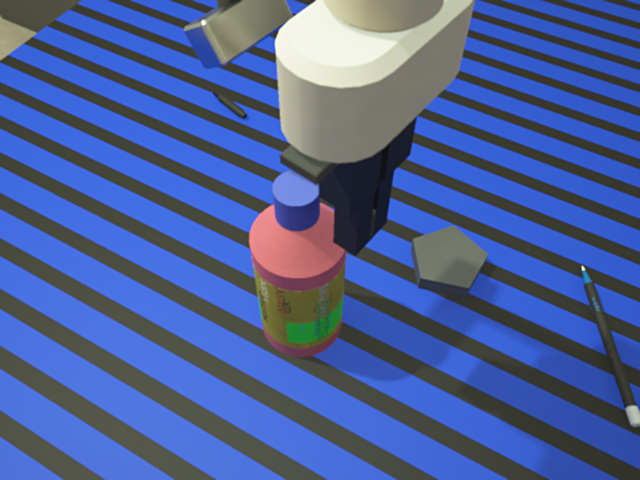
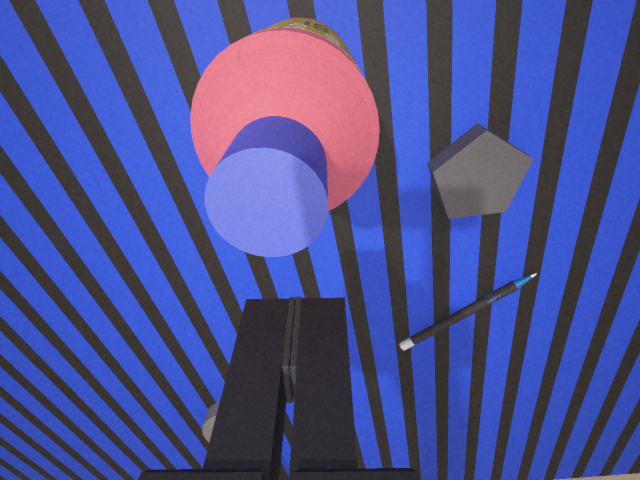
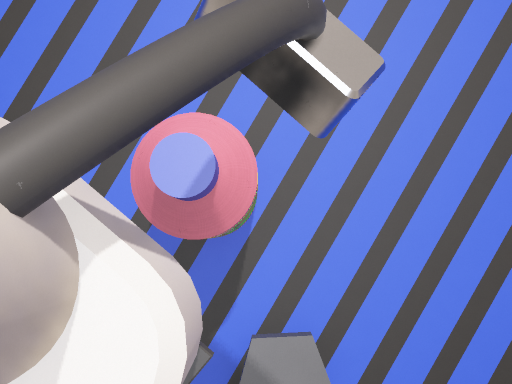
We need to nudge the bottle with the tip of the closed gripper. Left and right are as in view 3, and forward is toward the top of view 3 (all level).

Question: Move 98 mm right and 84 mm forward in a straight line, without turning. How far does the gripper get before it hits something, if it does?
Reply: About 24 mm
